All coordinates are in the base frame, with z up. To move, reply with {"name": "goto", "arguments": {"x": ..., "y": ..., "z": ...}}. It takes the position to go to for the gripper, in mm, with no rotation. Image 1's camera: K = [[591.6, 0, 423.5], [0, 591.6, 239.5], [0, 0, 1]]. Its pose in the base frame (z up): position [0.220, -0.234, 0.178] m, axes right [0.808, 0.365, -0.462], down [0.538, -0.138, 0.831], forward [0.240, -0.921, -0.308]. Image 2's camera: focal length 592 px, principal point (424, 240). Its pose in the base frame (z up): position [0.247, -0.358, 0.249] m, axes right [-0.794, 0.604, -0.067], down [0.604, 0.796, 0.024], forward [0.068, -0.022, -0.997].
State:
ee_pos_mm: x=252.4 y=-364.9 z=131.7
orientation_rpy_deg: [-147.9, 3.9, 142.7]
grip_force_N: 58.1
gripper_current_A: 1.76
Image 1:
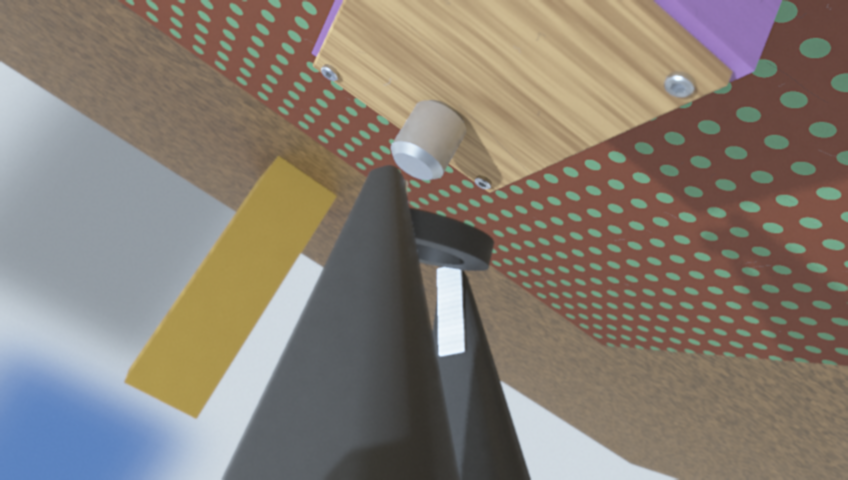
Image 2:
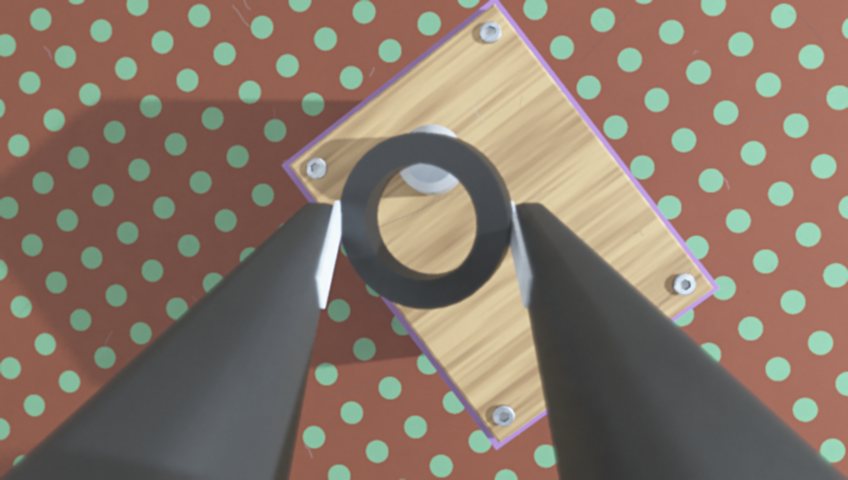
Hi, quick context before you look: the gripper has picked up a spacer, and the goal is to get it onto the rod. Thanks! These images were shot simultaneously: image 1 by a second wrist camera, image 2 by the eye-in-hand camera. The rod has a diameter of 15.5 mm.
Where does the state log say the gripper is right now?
x=252.4 y=-364.9 z=131.7
